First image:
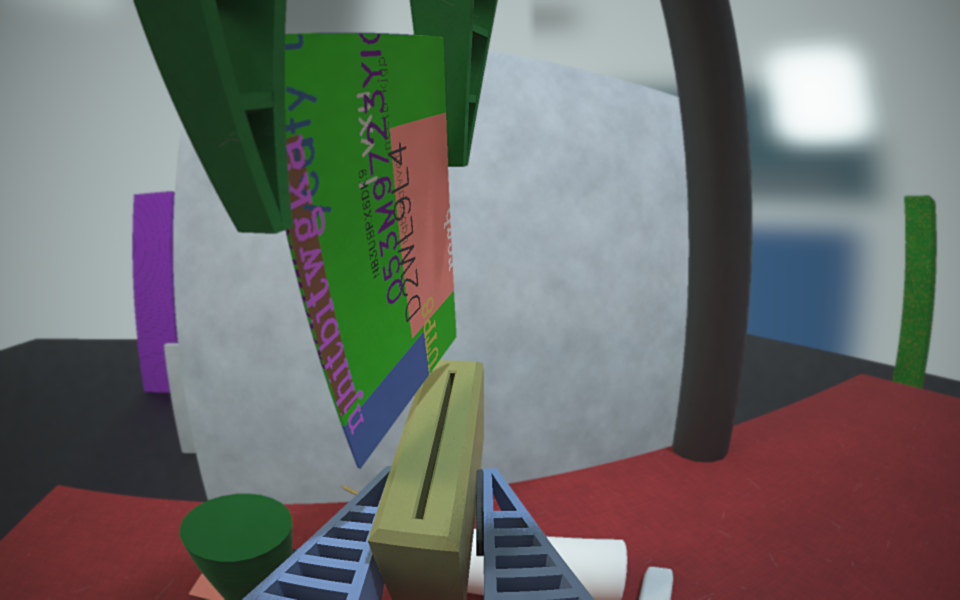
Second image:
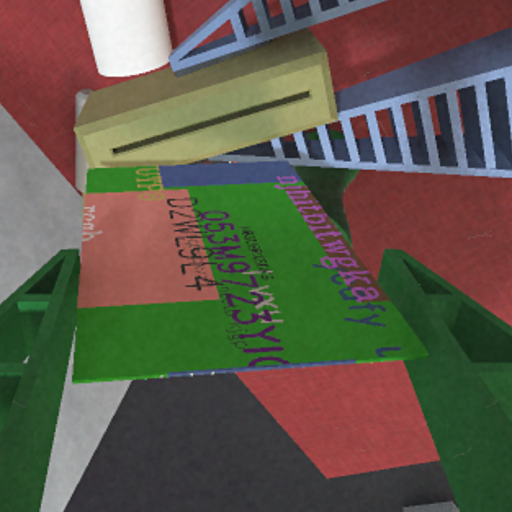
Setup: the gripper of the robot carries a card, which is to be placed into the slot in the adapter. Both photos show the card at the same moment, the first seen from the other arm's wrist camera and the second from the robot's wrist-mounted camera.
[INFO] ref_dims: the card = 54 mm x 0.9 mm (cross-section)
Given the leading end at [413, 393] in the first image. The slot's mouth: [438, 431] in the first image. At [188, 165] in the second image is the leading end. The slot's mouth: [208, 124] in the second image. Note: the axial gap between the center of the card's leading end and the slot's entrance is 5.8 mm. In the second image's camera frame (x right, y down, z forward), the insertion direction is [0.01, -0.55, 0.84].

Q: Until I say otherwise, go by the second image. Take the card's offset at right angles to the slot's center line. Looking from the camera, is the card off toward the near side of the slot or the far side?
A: Far side
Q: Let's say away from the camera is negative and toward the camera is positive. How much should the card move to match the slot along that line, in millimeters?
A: +9 mm
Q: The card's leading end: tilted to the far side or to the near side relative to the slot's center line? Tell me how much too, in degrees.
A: far side, 2°
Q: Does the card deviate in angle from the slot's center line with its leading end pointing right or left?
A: left
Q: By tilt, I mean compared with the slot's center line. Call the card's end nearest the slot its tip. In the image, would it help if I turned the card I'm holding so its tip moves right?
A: Yes
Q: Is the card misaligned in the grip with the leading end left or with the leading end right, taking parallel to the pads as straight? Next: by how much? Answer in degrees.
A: left, 6°
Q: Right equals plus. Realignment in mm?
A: 6 mm
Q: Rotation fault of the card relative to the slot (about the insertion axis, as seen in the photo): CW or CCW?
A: CW
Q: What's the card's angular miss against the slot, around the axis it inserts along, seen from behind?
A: 17 degrees clockwise
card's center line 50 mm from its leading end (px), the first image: [389, 214]
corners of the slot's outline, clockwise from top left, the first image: [449, 372], [455, 372], [423, 515], [415, 514]
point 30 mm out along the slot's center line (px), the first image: [429, 330]
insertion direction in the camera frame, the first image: [0.01, 0.91, 0.42]
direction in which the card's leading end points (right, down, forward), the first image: [0.01, 0.85, 0.53]
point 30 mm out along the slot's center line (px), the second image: [212, 168]
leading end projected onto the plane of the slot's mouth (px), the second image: [188, 157]
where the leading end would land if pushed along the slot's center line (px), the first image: [416, 410]
